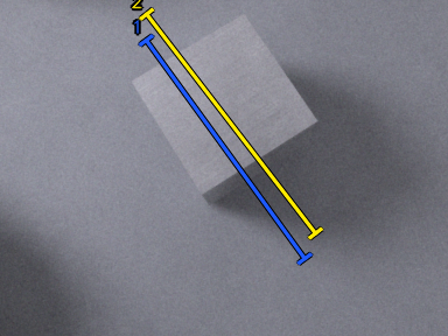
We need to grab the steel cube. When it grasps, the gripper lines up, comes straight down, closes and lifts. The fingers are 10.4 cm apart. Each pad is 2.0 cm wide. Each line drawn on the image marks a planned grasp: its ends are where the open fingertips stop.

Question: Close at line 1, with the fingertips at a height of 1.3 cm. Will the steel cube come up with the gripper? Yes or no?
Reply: Yes
